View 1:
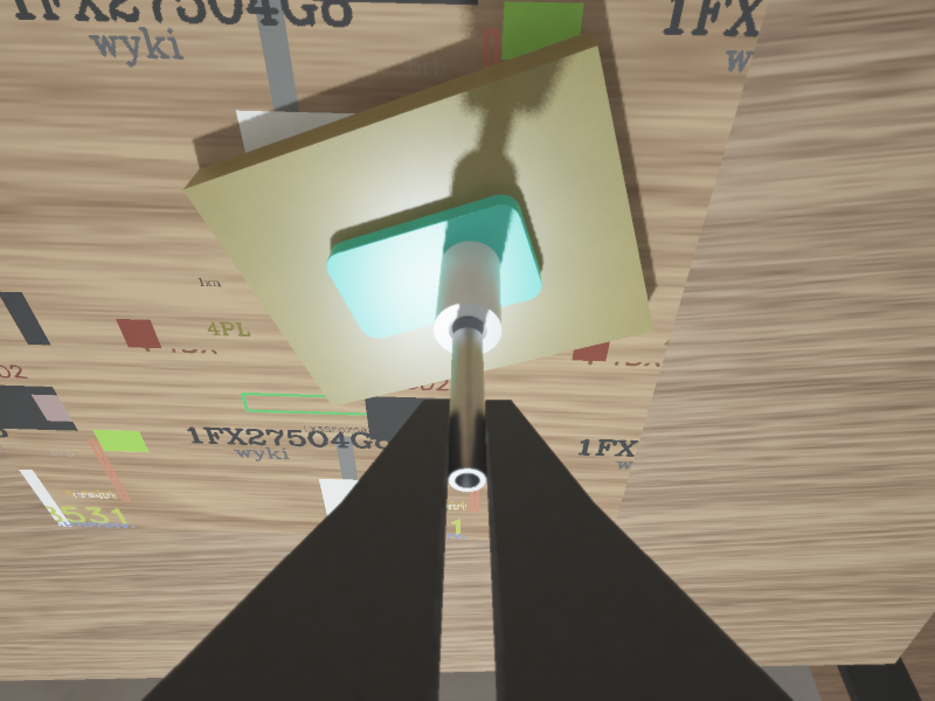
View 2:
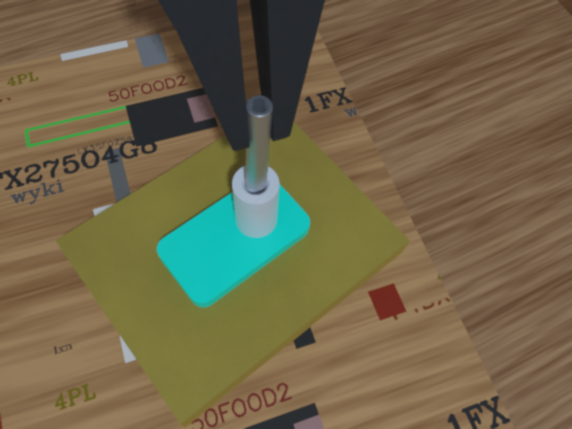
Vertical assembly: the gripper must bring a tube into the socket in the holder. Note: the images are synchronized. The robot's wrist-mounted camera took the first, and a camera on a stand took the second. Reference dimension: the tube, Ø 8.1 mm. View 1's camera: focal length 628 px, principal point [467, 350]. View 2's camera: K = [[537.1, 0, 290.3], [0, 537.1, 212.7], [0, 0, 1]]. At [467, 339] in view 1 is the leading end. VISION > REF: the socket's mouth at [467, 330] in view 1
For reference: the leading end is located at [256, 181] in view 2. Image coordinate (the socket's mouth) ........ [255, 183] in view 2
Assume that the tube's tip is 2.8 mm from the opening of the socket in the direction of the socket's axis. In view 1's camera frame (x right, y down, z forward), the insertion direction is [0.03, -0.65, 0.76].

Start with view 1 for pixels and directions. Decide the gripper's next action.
Move the tube 0.07 cm towards the camera. Then guide it straight in.
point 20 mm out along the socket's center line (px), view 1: [465, 383]
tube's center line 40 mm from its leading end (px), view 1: [467, 460]
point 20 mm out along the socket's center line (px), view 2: [255, 154]
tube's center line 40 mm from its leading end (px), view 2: [258, 116]
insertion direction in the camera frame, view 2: [-0.05, 0.45, 0.89]
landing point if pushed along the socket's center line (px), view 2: [256, 185]
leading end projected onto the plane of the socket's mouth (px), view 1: [467, 332]
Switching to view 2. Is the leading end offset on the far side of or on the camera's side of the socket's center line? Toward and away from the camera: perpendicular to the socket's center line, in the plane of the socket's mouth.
camera's side
